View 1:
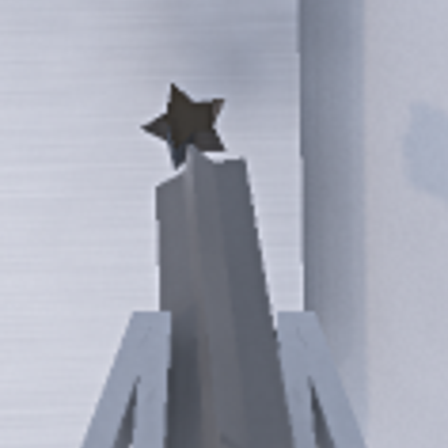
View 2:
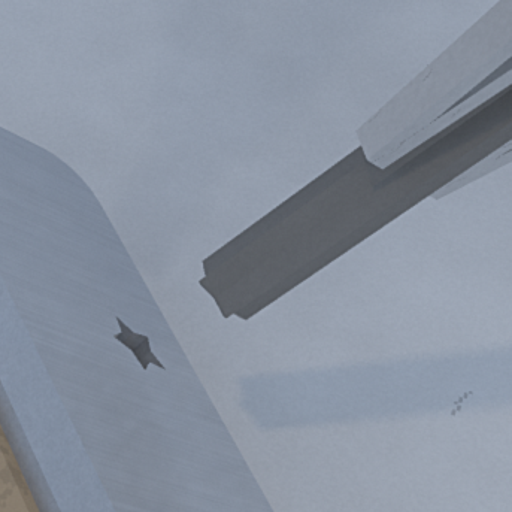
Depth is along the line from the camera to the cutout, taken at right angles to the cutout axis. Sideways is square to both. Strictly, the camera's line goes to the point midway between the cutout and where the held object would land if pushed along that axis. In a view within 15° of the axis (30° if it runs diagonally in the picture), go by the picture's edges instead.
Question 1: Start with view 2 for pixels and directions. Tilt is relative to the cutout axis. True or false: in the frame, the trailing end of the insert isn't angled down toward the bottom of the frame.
False
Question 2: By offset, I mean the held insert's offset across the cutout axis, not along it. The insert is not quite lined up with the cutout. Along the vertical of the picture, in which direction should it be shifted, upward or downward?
Upward
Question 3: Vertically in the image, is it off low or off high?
Low
